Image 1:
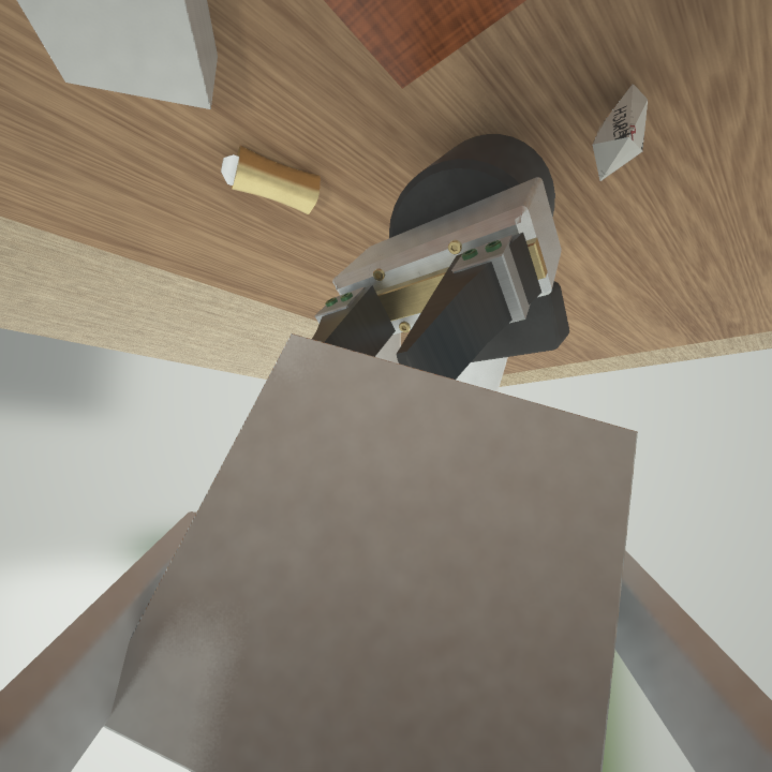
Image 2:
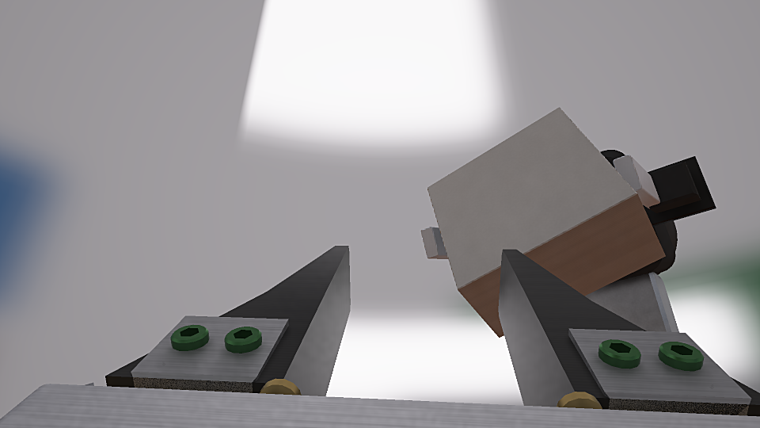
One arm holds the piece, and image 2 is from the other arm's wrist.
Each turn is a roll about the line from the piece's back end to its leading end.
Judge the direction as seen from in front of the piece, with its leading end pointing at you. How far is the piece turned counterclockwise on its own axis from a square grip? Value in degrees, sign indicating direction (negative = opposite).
17.9

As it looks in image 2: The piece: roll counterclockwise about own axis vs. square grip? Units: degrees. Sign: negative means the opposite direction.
17.9

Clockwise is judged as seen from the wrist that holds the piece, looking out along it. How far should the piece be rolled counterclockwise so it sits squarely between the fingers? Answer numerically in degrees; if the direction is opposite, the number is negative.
17.9
